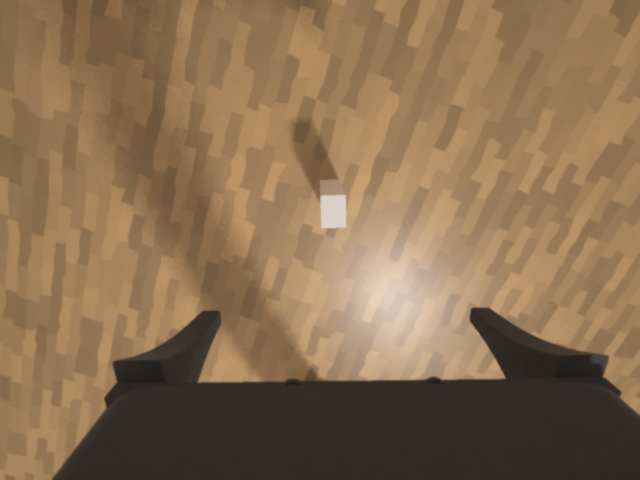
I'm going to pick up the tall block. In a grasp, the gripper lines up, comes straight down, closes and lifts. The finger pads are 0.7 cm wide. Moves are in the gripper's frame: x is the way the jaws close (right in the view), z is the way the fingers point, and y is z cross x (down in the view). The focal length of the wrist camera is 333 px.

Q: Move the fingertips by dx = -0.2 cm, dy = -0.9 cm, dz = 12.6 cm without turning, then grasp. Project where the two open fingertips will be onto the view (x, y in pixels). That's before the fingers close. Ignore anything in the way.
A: [262, 218] and [396, 216]

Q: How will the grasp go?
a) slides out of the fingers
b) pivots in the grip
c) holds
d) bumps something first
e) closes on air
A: e

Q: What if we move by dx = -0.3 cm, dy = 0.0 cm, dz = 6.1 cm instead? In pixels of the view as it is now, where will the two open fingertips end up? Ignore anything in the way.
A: [244, 261] and [418, 259]

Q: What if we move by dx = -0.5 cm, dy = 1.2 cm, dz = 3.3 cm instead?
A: [231, 302] and [429, 300]

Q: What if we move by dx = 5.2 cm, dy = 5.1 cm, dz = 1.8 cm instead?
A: [344, 384] and [544, 382]

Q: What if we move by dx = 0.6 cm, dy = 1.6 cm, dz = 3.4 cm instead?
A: [253, 309] and [448, 307]
